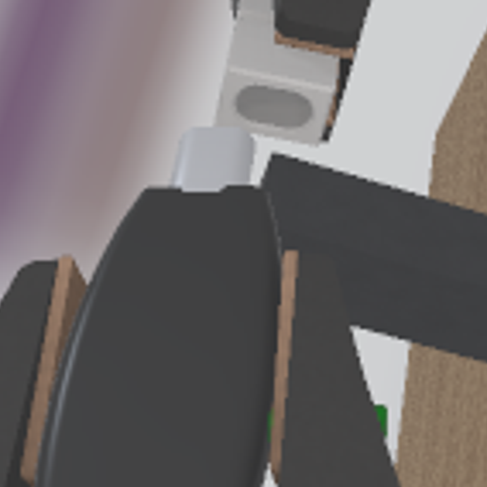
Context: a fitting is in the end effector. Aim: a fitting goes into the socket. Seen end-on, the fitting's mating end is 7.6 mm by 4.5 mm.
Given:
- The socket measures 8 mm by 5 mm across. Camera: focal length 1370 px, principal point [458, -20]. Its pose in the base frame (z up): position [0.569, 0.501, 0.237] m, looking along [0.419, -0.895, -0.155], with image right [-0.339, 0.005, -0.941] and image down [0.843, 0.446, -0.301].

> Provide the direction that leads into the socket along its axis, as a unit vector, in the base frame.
[-0.13, -0.99, 0.05]

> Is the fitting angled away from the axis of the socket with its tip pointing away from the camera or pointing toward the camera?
Toward

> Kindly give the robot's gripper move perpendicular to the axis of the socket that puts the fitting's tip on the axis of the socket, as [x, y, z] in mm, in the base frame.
[-0.4, -0.2, -4.9]

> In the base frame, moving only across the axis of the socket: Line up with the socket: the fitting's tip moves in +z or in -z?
-z

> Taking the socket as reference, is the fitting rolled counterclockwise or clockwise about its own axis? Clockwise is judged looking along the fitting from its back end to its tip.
Counterclockwise

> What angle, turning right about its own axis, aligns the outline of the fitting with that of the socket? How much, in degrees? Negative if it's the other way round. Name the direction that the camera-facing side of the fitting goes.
17

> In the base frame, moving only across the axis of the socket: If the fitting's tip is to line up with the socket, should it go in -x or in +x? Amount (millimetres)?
-x, 0.4 mm

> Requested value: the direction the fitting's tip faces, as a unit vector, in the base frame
[-0.22, -0.97, 0.06]

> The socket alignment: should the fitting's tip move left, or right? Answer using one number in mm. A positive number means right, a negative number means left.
4.9

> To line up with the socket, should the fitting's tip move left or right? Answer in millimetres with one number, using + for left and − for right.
-4.9

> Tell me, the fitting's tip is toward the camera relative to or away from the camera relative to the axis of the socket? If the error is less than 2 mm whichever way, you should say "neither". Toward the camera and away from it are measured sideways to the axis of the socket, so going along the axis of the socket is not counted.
neither

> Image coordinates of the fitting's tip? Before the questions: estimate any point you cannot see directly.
[218, 141]

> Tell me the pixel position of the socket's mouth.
[273, 109]

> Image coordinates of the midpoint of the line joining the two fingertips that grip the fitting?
[187, 274]

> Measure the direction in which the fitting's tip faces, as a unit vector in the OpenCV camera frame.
[0.01, -0.64, 0.77]

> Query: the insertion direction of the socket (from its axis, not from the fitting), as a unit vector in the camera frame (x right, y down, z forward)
[-0.01, -0.57, 0.82]

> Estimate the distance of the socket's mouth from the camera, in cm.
14.4 cm

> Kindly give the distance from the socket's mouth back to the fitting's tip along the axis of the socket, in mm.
6.5 mm

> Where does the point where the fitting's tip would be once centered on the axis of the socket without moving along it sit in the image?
[266, 151]

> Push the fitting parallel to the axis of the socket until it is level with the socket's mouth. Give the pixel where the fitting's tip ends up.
[226, 99]

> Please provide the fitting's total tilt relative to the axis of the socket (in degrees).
6°
